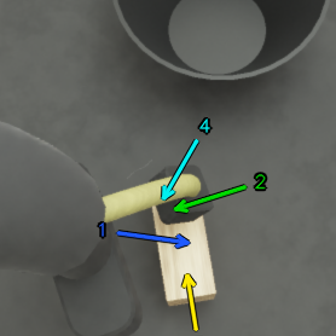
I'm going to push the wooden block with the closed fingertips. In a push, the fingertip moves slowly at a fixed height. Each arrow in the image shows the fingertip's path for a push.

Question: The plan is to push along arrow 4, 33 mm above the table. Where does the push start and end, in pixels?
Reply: From (196, 141) to (163, 197)

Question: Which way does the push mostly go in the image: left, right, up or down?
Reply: down

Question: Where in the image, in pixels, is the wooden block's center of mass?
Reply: (182, 242)

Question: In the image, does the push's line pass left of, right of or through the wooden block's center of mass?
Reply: Left of it

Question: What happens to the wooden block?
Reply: It slides, and turns counterclockwise by about 15° (seen from above).
